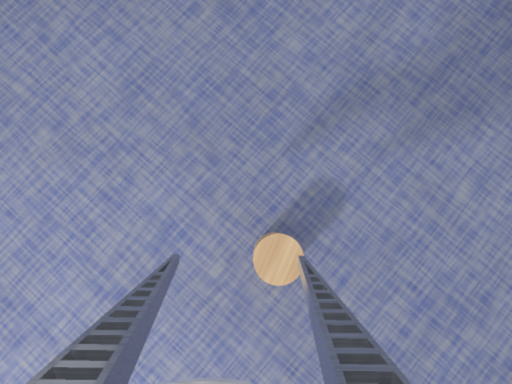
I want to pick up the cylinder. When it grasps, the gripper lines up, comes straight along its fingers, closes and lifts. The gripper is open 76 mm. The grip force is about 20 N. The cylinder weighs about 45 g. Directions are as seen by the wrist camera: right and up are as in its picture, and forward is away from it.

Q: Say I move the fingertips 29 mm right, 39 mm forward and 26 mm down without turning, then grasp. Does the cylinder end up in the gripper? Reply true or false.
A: false

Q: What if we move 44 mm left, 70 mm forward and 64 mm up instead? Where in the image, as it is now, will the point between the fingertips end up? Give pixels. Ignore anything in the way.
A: (194, 168)

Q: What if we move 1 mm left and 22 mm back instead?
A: (233, 268)

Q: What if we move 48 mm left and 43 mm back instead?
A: (134, 279)

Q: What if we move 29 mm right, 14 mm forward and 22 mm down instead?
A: (281, 285)
